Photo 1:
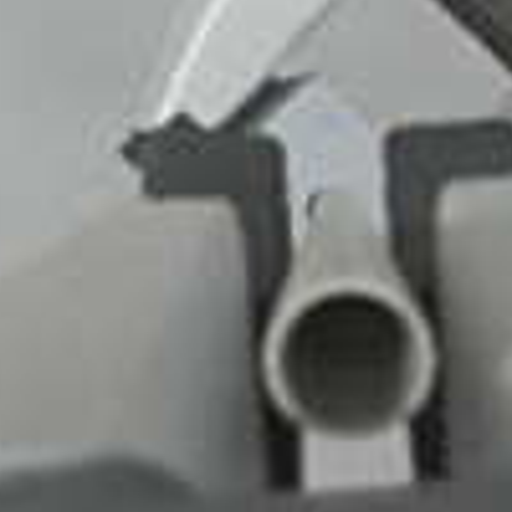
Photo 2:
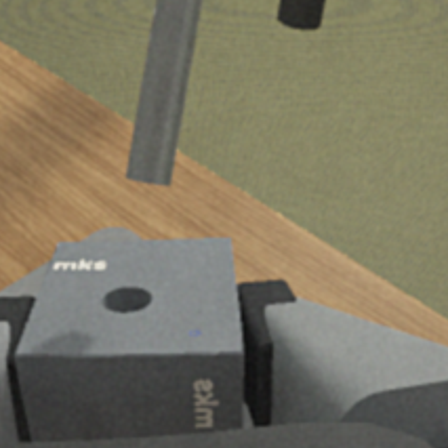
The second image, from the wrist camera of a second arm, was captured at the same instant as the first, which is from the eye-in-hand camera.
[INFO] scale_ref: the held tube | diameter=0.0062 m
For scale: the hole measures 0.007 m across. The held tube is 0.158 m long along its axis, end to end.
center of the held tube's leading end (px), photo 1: [338, 208]
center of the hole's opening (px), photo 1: [329, 212]
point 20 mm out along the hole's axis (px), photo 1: [384, 211]
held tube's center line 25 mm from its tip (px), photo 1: [338, 216]
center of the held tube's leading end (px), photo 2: [147, 181]
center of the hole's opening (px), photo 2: [127, 299]
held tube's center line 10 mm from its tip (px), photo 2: [160, 106]
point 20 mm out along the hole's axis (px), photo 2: [115, 163]
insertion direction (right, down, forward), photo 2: [0.06, 0.94, 0.33]
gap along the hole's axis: 16.2 mm
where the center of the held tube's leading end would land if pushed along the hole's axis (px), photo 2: [154, 287]
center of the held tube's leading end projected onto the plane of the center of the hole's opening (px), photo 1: [296, 209]
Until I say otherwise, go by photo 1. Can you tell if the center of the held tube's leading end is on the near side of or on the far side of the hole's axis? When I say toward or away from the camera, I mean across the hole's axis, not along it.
near side
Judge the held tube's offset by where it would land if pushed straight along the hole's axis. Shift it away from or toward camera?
Away
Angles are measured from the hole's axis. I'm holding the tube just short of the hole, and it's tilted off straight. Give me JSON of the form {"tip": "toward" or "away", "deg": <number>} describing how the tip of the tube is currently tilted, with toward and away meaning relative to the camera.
{"tip": "away", "deg": 21}
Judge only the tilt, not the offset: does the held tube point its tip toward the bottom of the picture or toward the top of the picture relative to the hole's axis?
up
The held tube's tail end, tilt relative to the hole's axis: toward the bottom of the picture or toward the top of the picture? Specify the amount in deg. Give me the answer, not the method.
2 deg down
